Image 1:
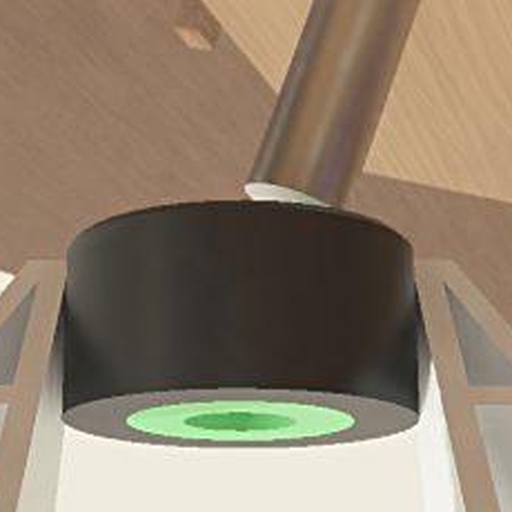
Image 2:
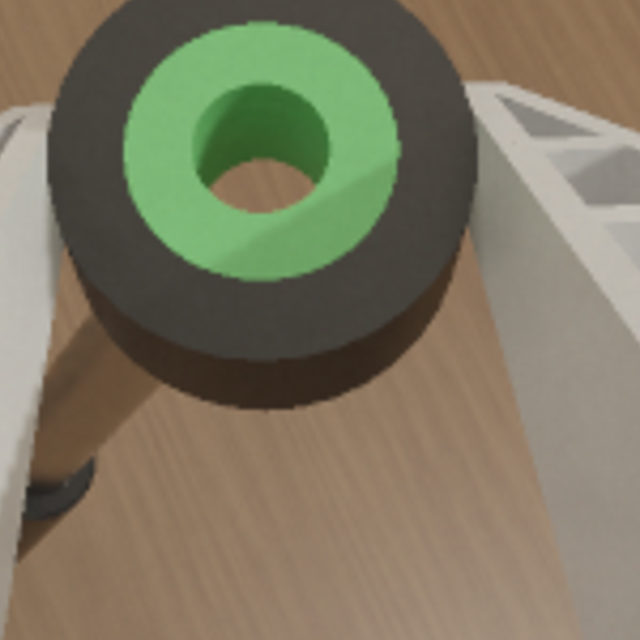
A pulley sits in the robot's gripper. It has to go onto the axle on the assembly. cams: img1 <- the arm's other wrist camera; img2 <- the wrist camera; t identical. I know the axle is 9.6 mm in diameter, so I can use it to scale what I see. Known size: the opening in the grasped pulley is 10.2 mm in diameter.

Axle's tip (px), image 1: (294, 205)
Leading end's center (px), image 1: (239, 248)
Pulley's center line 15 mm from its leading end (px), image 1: (240, 411)
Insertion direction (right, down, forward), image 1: [0.34, -0.91, 0.24]
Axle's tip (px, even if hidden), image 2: (205, 254)
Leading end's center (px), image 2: (263, 218)
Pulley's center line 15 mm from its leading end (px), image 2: (260, 151)
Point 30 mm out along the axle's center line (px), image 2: (332, 103)
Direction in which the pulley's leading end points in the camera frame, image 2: [0.06, 0.44, 0.90]
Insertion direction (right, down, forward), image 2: [-0.27, 0.47, 0.84]
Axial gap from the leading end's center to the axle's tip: 5.2 mm
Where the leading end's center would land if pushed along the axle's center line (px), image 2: (243, 241)
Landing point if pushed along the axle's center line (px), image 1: (258, 197)
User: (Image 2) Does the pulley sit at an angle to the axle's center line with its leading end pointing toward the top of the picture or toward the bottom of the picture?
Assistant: Up
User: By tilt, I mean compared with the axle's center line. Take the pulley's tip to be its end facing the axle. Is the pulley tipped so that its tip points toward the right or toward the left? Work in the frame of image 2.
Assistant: Its tip points toward the right.
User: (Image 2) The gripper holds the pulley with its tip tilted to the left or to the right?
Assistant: The tip is tilted to the right.
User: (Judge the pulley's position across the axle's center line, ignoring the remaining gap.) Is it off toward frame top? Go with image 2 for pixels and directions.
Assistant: Yes
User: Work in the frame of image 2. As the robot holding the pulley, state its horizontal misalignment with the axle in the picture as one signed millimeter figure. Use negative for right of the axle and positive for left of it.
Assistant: -3.4 mm
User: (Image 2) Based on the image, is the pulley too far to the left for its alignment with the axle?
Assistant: No
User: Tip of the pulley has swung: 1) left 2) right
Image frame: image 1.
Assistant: 1
